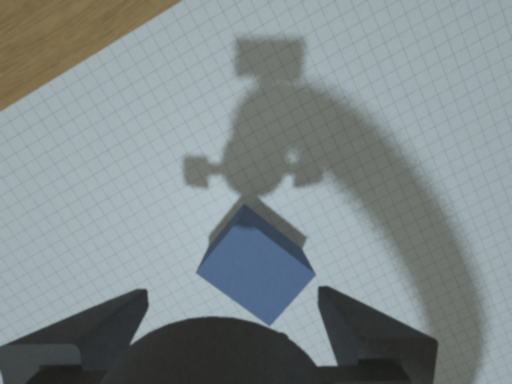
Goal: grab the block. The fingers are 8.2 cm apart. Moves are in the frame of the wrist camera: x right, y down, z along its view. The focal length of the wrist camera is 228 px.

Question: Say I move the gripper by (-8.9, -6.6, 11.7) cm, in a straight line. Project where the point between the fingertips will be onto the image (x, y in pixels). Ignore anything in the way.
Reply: (155, 176)

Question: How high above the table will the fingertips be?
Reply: 1.1 cm

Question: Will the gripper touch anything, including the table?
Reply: No

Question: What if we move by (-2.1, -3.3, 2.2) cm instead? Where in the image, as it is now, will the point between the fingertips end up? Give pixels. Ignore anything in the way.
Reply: (201, 223)

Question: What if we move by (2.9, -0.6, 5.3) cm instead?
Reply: (280, 255)
